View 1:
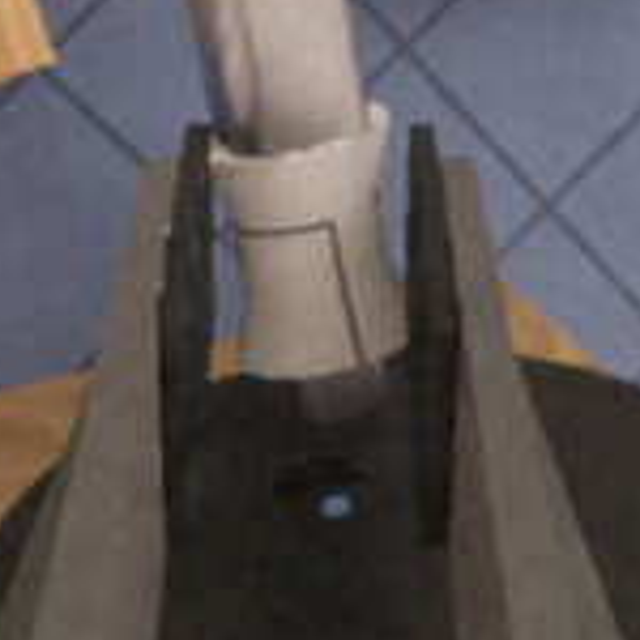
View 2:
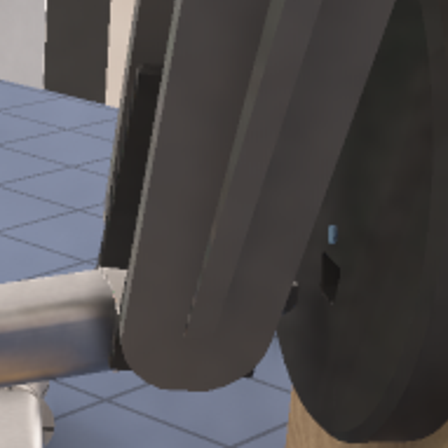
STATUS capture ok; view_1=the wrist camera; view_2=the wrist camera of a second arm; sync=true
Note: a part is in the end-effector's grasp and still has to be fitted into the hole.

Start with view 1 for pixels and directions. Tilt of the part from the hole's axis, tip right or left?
right

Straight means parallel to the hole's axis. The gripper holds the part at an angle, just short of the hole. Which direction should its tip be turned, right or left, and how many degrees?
Left, 6 degrees

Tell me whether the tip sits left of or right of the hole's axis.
right

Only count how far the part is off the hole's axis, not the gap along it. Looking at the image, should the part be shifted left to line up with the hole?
Yes

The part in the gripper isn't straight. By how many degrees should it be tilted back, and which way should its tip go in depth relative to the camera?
5°, tip away from the camera

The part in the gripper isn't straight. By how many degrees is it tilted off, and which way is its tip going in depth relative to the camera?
5°, tip toward the camera

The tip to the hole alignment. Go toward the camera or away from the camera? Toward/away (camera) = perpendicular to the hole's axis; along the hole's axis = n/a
toward

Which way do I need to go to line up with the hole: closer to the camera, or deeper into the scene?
Closer to the camera.
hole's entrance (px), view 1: (311, 473)
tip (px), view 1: (343, 410)
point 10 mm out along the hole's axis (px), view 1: (302, 352)
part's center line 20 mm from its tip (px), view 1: (296, 156)
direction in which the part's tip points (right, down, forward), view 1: [0.17, 0.93, 0.34]
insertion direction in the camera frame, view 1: [0.05, 0.91, 0.41]
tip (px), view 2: (291, 290)
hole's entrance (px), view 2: (329, 279)
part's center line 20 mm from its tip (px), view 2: (122, 317)
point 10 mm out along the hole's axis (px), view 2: (242, 280)
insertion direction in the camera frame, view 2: [0.99, -0.04, 0.15]
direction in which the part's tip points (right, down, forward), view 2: [0.97, -0.17, 0.16]
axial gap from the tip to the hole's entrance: 3.0 mm
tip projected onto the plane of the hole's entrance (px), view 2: (317, 290)
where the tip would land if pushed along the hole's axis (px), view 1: (345, 445)
